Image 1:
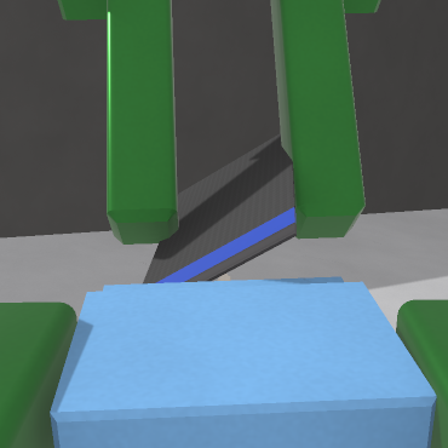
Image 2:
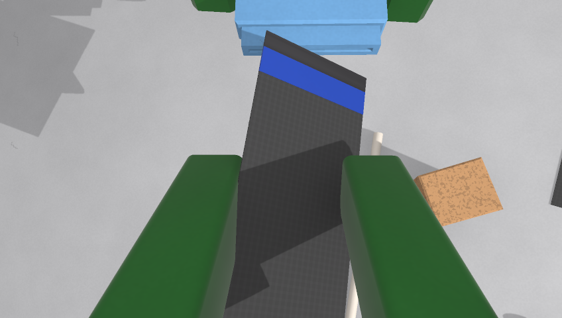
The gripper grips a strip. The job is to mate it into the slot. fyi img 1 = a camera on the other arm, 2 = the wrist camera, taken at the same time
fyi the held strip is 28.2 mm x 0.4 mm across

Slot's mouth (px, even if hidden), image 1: [223, 296]
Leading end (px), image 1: [207, 281]
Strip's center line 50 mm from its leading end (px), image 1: [230, 173]
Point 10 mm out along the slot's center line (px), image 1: [219, 269]
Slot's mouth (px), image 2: [310, 50]
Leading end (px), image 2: [319, 56]
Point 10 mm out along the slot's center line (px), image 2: [310, 89]
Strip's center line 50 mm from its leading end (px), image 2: [289, 279]
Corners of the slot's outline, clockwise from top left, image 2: [250, 49], [370, 48], [369, 50], [251, 51]
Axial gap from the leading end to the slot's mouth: 2.3 mm
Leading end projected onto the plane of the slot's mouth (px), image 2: [319, 47]
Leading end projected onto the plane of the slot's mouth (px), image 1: [208, 288]

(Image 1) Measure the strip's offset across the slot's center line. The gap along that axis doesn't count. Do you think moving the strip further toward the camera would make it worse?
Yes

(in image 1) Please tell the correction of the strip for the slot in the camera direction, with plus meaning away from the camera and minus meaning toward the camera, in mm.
+1.5 mm

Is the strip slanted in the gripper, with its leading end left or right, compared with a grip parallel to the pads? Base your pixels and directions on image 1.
Left

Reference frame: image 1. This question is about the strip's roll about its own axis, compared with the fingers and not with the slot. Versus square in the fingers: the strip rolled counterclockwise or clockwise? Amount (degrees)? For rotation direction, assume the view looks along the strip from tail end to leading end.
Clockwise, 31 degrees

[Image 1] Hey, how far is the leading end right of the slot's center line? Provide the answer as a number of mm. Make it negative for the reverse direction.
-2.0

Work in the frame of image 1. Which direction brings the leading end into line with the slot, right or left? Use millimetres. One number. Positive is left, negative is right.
-2.0

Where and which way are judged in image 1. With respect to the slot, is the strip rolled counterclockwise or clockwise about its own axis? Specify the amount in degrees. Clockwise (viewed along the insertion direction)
Clockwise, 31 degrees

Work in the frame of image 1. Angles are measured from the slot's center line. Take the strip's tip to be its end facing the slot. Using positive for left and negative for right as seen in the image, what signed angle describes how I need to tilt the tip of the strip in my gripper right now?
-8°

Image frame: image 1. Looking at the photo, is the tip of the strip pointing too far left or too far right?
It's pointing too far left.

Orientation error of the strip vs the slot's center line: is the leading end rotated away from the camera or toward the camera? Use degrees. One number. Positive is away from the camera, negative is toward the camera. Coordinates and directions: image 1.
3

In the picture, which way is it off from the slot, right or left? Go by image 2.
right

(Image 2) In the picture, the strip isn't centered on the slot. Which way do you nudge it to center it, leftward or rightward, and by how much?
Leftward, 2.2 mm
